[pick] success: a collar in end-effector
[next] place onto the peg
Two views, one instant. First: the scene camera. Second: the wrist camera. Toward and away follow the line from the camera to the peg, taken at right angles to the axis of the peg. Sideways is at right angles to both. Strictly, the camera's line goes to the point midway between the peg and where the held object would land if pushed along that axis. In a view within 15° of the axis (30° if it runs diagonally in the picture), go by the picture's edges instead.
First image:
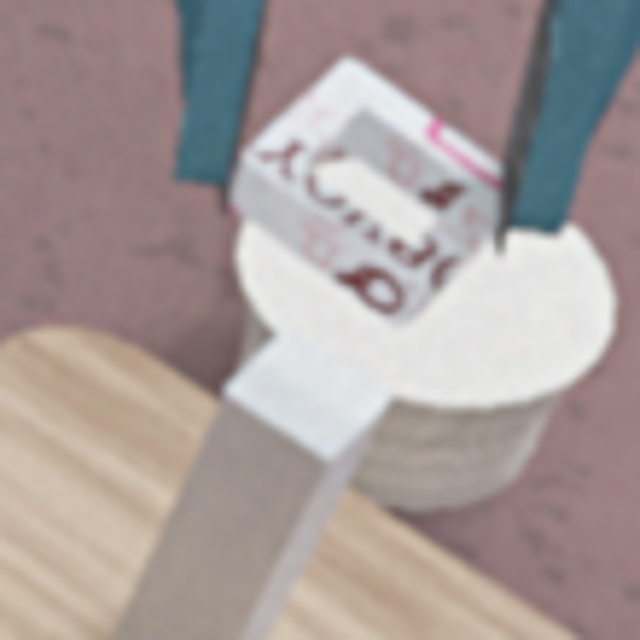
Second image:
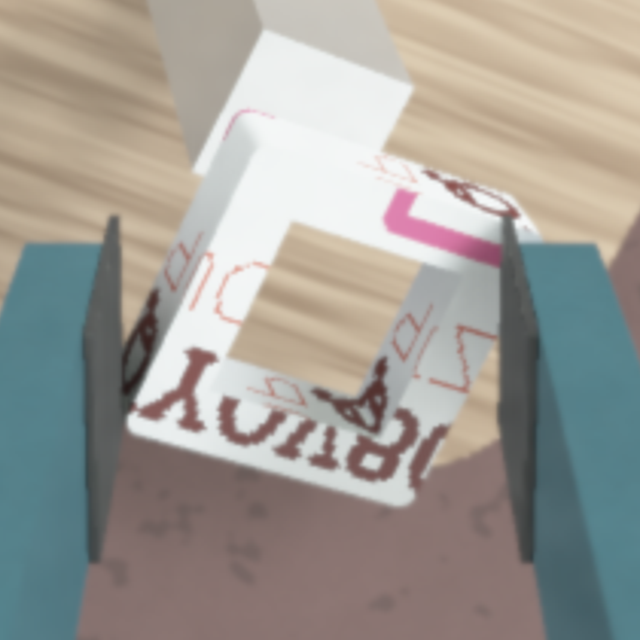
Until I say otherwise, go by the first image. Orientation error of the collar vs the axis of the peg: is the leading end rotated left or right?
left
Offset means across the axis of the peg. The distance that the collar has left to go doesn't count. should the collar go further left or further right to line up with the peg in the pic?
further right
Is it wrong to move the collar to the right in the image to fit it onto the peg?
No
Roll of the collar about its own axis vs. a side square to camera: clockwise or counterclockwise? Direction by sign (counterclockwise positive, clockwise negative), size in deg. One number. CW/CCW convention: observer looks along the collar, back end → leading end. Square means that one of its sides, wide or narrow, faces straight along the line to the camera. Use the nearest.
-8
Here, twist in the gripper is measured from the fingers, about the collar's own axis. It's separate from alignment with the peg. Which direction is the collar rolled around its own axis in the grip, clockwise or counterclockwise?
clockwise
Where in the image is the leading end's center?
(360, 215)
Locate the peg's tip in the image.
(309, 392)
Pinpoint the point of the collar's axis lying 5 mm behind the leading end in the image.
(384, 178)
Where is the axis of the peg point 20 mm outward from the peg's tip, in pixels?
(379, 249)
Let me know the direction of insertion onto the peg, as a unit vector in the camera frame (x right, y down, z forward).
[-0.14, 0.63, 0.76]
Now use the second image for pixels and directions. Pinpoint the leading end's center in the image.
(312, 290)
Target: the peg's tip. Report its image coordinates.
(303, 129)
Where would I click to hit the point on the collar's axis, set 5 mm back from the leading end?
(334, 327)
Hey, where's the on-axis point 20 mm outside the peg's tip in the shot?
(350, 263)
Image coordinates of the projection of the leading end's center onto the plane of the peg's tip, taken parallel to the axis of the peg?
(261, 131)
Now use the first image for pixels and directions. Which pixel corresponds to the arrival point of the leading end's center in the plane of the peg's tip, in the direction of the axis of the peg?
(279, 384)
